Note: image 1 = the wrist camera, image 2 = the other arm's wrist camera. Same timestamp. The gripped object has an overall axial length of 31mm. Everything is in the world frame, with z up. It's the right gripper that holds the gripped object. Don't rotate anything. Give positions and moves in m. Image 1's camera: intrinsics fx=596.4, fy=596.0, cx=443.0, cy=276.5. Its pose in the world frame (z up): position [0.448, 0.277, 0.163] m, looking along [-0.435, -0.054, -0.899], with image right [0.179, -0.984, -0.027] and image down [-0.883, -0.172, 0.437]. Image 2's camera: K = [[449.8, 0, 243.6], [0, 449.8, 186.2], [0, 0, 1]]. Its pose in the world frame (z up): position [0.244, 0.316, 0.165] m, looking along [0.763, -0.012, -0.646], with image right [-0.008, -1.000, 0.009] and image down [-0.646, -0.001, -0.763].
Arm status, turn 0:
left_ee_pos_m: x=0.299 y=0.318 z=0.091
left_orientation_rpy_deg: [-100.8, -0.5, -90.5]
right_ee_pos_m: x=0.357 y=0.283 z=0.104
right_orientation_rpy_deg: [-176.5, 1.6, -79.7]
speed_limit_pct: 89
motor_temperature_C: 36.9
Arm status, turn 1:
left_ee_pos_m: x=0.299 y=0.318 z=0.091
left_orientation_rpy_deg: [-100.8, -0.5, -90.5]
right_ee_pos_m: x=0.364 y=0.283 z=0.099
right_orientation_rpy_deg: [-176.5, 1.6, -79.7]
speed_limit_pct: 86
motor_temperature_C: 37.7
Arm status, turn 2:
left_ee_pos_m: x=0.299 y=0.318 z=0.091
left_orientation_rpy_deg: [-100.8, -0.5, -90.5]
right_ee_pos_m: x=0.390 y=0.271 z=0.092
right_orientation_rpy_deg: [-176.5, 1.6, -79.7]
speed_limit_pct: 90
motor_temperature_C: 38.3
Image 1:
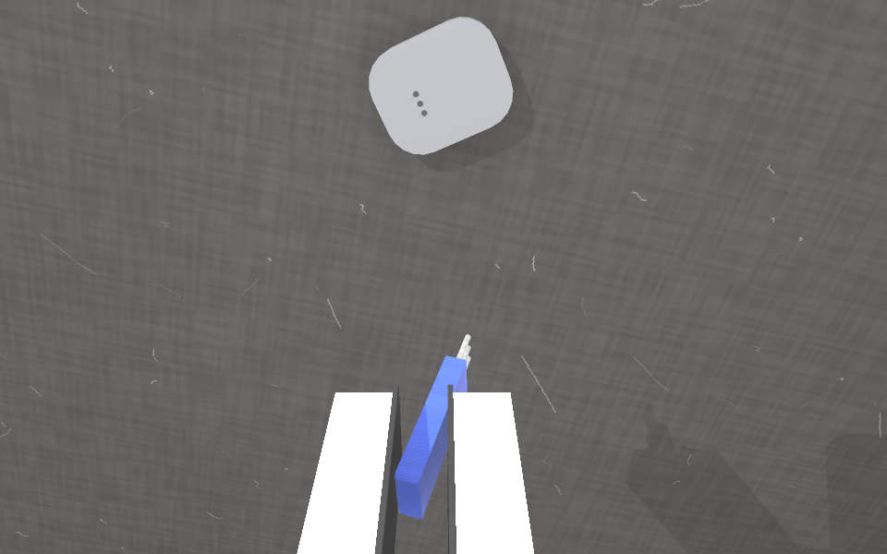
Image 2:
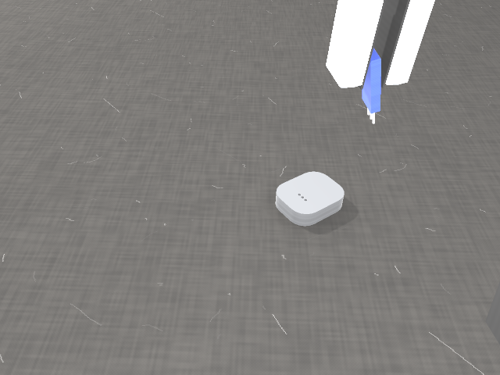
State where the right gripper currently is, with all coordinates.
x=0.390 y=0.271 z=0.092

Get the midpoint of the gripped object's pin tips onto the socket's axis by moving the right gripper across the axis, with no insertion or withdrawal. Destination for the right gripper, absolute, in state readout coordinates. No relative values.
x=0.418 y=0.288 z=0.092

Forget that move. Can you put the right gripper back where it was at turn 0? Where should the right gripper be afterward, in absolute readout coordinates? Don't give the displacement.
x=0.357 y=0.283 z=0.104

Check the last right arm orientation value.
[-176.5, 1.6, -79.7]
